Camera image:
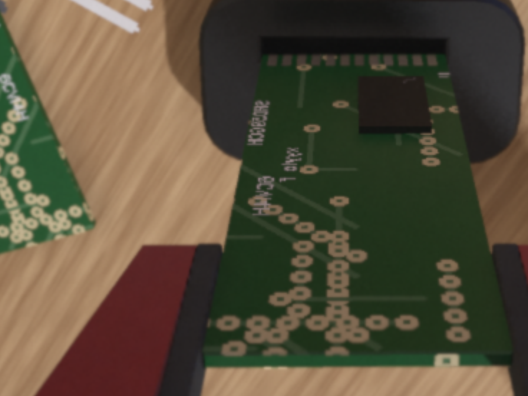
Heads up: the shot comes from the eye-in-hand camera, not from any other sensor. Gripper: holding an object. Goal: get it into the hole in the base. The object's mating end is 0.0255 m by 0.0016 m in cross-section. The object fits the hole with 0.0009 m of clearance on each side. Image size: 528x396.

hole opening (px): (353, 50)
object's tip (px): (353, 59)
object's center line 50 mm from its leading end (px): (356, 261)
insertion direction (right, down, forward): [0.00, -0.34, 0.94]
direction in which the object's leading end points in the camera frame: [-0.01, -0.33, 0.94]
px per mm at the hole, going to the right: 6.8
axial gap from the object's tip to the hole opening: 7 mm
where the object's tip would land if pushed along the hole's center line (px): (354, 41)
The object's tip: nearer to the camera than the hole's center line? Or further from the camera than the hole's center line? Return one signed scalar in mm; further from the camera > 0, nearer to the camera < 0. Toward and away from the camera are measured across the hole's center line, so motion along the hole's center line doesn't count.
-1
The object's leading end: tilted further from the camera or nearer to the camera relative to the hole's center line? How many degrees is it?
further, 1 deg
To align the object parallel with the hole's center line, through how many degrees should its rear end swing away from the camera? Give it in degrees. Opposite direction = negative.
+1
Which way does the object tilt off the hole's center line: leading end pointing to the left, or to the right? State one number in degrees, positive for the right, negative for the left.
0
